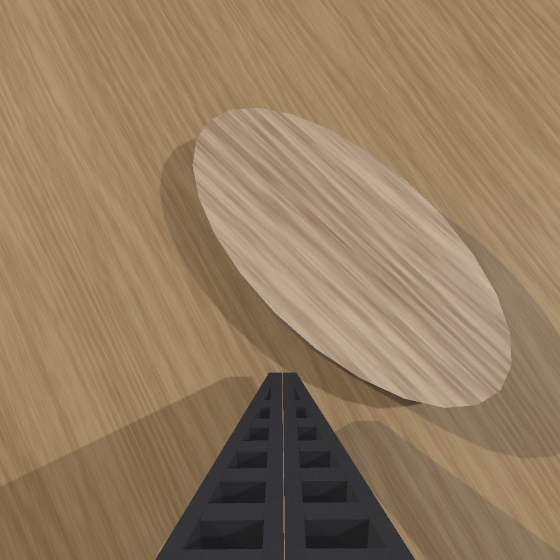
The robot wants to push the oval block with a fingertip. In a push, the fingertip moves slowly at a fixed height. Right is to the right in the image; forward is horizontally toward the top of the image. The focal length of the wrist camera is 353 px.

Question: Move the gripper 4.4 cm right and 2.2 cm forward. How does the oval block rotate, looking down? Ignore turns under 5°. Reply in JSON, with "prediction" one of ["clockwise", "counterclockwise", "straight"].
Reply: {"prediction": "counterclockwise"}

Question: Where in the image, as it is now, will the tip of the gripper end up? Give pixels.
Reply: [415, 318]

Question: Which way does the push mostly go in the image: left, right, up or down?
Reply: right

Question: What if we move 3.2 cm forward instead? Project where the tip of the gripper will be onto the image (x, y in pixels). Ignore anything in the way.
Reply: [282, 288]

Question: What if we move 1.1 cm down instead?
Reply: [282, 385]

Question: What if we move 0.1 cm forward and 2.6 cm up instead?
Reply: [282, 395]

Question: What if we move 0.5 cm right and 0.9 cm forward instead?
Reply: [298, 360]

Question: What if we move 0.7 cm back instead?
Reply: [282, 411]
